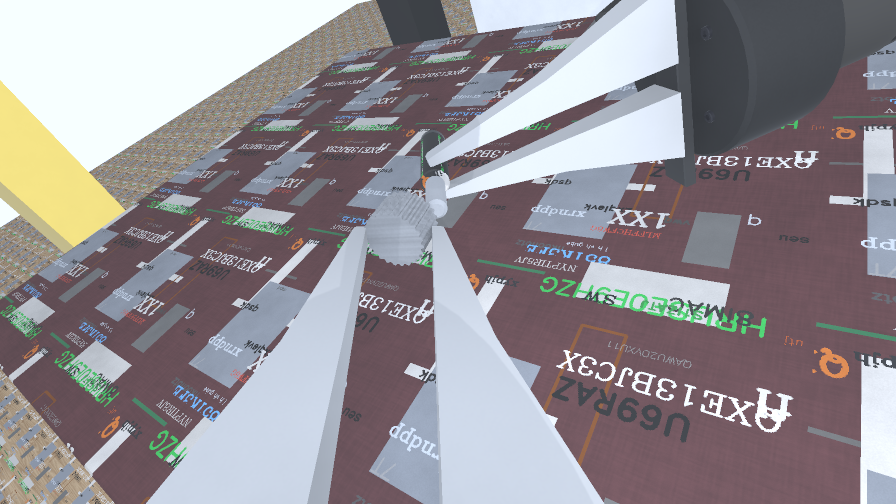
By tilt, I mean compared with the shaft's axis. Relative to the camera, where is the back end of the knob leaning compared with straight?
Away from the camera
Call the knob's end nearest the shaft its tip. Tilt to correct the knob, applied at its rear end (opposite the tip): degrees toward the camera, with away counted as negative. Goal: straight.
6°
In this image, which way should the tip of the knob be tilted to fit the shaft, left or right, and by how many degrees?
Left, 20 degrees
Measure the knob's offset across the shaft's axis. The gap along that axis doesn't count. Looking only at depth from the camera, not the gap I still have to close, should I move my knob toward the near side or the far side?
Toward the far side.
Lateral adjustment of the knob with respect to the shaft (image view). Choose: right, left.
Right
